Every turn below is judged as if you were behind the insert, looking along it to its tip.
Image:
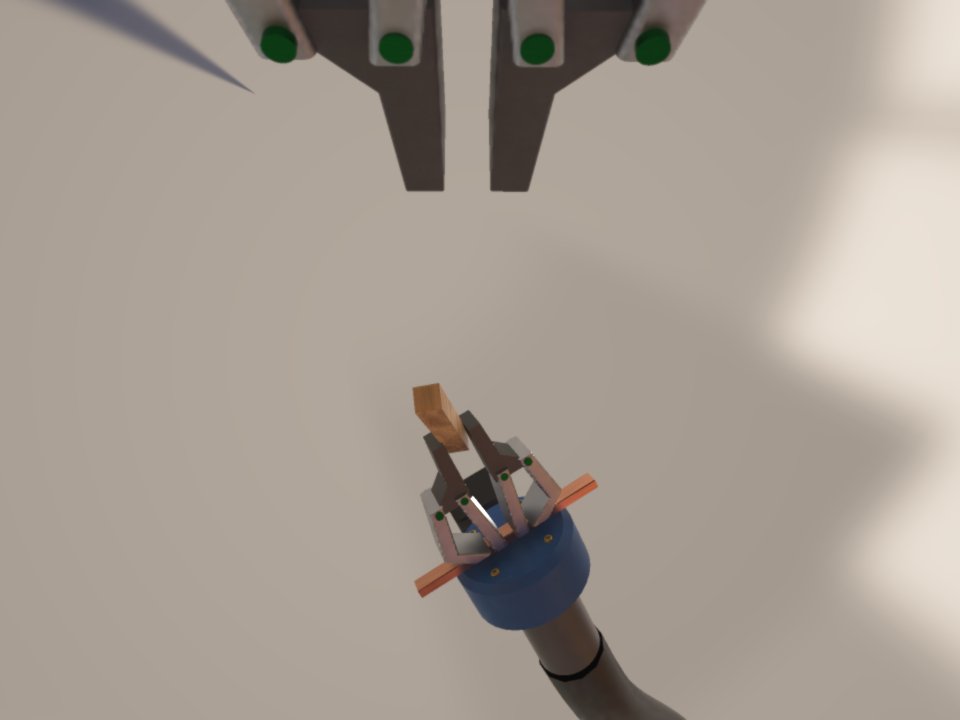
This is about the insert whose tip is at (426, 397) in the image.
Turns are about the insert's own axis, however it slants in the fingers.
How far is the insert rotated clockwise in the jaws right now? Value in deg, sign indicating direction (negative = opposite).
-23
